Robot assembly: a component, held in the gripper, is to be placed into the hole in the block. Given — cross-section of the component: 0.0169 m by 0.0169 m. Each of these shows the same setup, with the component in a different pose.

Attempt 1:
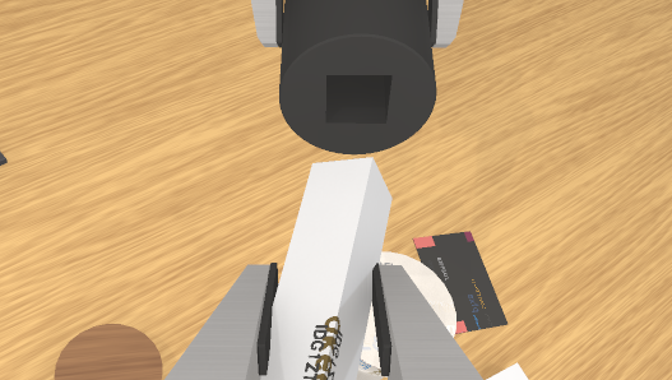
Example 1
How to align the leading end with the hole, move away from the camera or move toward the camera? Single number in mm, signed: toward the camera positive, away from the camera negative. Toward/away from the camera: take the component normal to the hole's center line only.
2.9
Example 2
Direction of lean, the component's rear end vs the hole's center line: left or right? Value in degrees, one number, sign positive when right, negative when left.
-12
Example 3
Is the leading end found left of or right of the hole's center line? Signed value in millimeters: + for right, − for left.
-1.7
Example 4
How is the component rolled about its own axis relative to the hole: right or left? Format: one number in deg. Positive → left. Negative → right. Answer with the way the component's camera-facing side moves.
22
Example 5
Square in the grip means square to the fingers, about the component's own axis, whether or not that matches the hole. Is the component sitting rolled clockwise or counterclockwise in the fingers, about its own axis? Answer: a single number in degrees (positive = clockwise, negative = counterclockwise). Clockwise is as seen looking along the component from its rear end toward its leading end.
-23
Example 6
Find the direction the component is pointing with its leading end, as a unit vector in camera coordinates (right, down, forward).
[0.21, -0.87, 0.44]

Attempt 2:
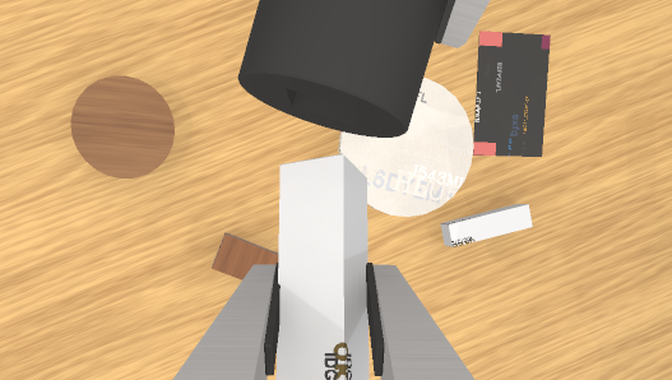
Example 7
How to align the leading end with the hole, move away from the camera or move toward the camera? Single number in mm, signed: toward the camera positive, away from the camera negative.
-0.4
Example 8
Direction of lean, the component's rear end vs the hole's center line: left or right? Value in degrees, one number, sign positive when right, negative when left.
15
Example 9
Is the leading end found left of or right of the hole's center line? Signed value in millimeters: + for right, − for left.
4.9
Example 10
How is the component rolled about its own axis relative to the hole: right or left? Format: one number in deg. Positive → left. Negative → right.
23
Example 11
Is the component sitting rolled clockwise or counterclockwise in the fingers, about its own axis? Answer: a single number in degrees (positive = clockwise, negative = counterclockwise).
-23
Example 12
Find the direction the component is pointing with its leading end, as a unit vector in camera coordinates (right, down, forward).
[0.01, -0.98, 0.18]

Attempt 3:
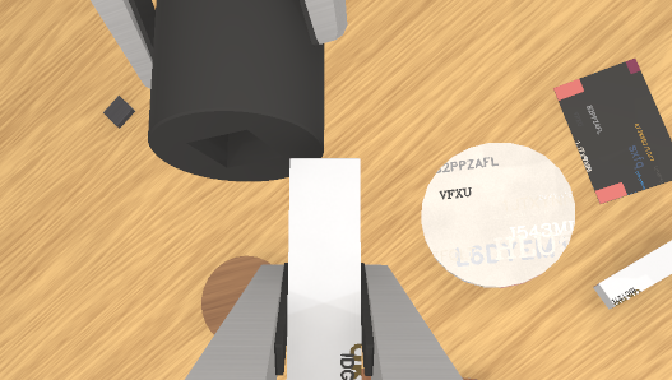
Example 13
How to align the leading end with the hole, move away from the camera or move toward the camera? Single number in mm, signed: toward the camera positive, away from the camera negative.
-1.8
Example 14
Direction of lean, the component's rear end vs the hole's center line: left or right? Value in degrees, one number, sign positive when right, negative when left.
0
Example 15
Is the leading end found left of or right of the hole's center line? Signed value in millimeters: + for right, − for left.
22.7
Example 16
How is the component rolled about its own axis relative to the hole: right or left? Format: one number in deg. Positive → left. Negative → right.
-25
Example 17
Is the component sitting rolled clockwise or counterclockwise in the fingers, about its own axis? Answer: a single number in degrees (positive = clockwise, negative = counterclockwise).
0
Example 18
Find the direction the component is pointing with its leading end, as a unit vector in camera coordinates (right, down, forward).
[0.01, -0.98, 0.18]

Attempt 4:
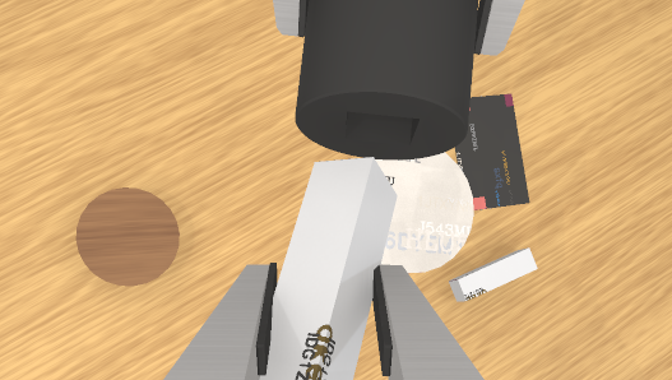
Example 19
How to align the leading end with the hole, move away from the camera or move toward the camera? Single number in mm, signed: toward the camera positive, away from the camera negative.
3.2
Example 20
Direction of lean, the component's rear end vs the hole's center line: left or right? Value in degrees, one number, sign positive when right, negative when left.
-8
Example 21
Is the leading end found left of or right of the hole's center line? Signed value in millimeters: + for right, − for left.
-4.8
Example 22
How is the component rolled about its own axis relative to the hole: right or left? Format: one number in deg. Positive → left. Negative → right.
30
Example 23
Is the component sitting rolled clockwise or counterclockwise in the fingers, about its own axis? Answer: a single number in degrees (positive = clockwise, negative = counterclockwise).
-27
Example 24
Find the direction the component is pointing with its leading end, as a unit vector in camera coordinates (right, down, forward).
[0.25, -0.90, 0.36]

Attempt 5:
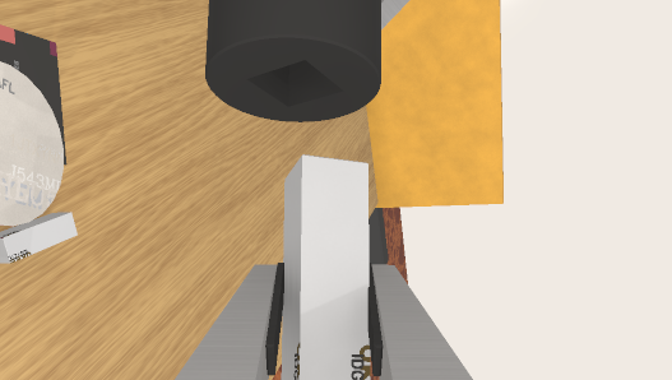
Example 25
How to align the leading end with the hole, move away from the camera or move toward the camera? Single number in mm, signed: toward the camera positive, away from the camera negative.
2.4
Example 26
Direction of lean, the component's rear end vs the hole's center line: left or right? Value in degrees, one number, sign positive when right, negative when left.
1
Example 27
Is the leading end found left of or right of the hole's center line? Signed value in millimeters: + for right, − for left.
7.9
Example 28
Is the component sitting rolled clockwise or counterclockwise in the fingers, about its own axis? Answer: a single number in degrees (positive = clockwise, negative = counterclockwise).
18
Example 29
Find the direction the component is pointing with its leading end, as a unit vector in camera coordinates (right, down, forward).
[0.01, -0.98, 0.18]
